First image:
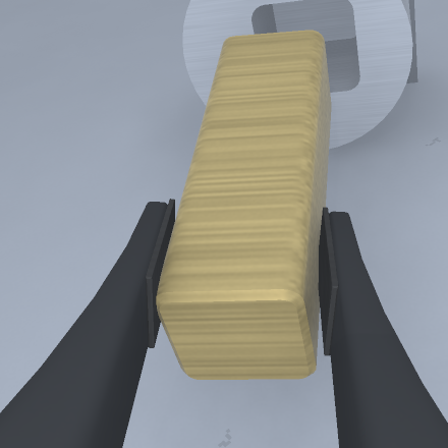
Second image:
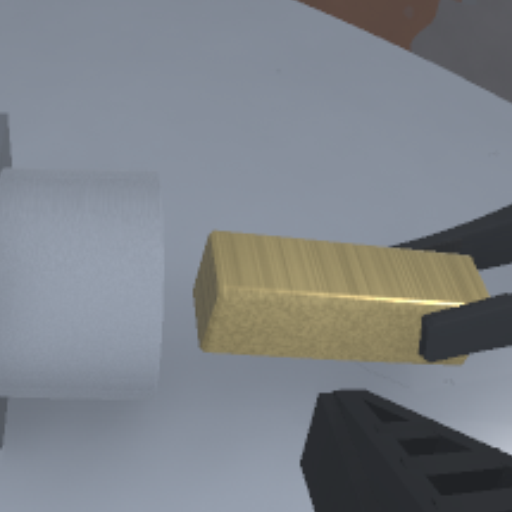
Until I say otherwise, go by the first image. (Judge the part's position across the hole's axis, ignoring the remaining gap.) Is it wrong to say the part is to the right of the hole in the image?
Yes
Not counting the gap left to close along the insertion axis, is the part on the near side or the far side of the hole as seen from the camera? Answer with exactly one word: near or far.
far
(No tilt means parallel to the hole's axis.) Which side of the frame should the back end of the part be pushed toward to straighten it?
Left
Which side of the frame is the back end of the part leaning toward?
Right
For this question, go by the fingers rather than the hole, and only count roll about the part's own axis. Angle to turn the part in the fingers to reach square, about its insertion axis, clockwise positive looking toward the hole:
+11°
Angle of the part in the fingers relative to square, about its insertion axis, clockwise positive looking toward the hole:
-11°
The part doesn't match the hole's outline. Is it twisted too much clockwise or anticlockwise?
clockwise
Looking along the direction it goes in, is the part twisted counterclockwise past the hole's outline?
No.
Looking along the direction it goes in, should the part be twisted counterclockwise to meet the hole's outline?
Yes.
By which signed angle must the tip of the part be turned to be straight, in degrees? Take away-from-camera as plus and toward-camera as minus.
+5°
